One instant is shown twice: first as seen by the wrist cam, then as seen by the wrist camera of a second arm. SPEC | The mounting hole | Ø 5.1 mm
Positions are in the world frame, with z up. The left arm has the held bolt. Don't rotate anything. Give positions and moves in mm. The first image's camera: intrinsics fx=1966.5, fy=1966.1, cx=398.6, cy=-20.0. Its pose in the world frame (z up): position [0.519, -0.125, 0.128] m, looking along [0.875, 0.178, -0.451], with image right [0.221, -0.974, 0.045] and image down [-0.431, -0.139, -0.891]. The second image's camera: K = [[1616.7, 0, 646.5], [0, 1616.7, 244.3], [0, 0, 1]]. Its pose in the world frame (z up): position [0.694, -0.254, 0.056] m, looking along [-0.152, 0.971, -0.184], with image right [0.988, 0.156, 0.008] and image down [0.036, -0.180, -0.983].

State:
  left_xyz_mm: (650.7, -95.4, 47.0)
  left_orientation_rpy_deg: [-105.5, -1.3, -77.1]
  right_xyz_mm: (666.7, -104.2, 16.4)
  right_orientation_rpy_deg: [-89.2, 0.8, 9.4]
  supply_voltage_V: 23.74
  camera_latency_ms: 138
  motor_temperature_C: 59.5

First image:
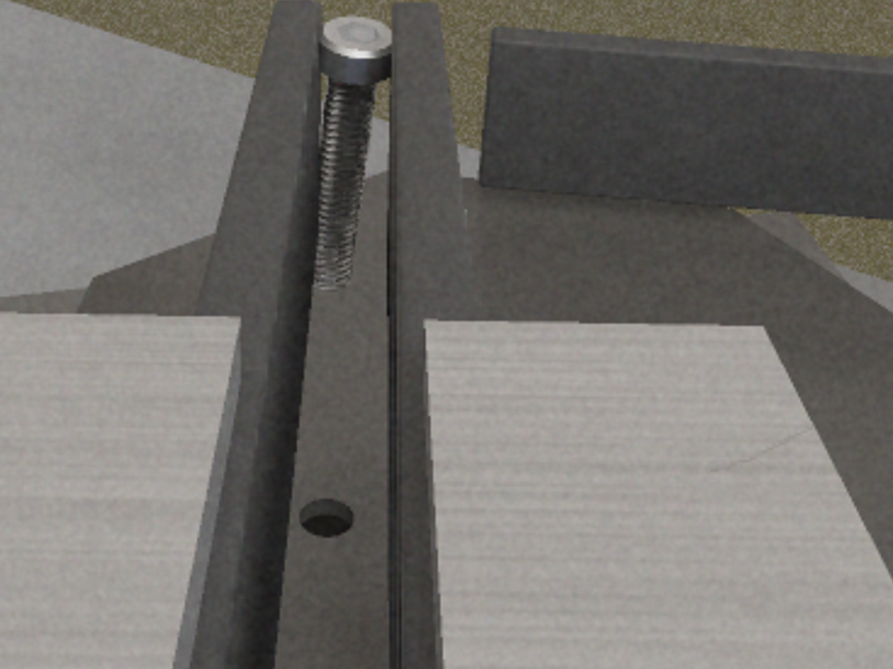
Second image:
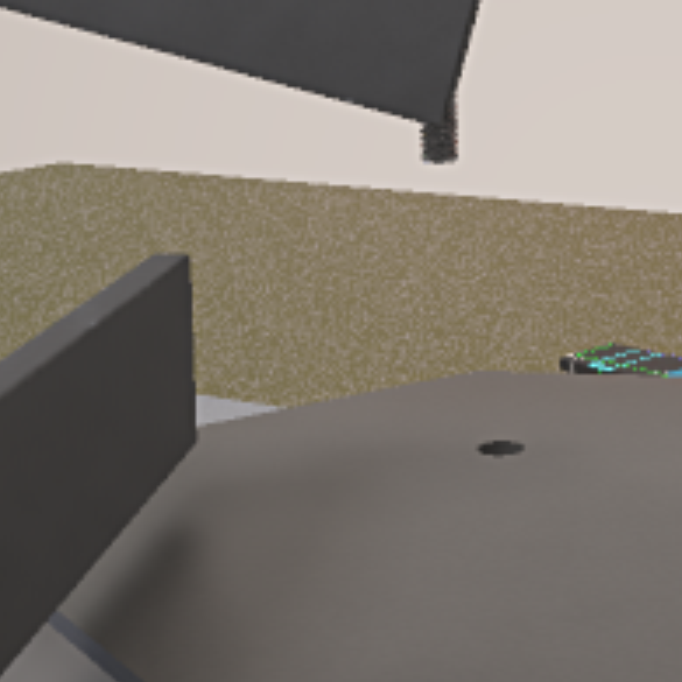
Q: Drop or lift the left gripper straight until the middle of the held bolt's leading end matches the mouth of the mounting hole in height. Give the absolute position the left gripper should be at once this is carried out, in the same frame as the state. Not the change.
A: (650.7, -95.4, 16.3)
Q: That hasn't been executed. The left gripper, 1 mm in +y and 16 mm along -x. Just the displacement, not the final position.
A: (-16.0, 1.0, 0.0)
